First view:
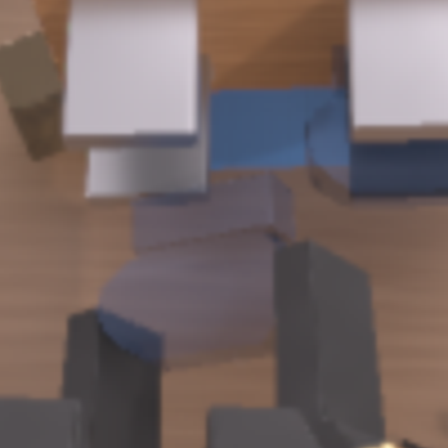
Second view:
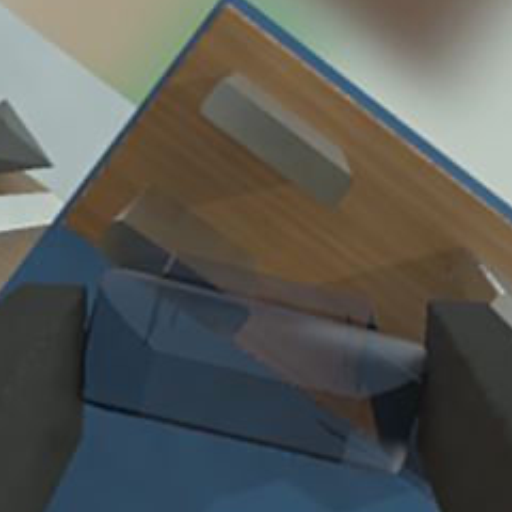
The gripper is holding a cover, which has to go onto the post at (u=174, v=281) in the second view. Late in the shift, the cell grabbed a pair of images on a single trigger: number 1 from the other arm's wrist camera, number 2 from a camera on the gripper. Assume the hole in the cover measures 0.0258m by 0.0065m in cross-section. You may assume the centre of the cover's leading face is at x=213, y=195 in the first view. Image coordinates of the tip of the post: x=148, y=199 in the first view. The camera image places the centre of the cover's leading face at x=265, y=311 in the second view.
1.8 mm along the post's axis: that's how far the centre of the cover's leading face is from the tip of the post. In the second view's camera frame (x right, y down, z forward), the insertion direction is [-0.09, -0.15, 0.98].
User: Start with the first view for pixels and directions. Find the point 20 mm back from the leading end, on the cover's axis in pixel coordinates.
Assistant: x=212, y=288
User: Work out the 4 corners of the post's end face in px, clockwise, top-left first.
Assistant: x=85, y=195, x=208, y=191, x=211, y=204, x=90, y=207
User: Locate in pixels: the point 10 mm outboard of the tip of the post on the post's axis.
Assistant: x=147, y=243
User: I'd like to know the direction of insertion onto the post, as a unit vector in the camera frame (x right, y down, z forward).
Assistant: [-0.02, -0.91, 0.41]
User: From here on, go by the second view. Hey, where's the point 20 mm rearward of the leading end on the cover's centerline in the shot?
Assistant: x=257, y=361
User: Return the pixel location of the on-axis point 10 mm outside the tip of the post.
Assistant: x=165, y=299
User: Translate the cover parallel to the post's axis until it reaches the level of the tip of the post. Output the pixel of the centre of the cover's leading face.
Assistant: x=266, y=308
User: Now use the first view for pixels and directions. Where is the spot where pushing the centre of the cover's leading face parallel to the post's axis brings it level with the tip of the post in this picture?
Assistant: x=213, y=187
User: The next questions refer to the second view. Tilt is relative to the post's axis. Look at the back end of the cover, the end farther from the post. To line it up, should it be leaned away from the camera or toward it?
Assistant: Toward it
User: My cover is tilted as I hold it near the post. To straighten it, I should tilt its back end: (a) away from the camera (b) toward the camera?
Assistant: b
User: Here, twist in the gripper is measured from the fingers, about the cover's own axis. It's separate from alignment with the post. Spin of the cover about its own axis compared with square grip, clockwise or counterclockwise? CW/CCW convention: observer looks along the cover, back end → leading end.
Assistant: Clockwise
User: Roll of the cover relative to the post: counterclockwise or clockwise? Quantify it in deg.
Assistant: 22° counterclockwise
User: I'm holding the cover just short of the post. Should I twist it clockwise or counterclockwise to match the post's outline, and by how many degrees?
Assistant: Clockwise, 22 degrees.
